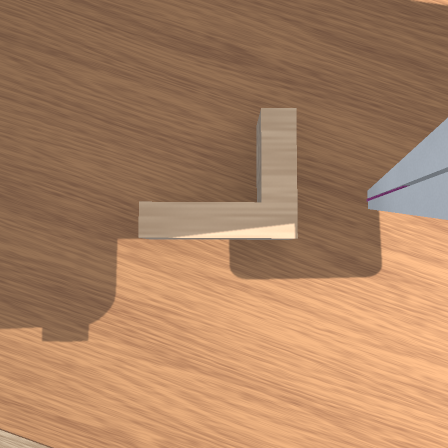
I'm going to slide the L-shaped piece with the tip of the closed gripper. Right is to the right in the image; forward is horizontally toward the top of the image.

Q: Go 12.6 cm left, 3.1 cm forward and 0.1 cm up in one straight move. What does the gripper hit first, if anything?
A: The L-shaped piece
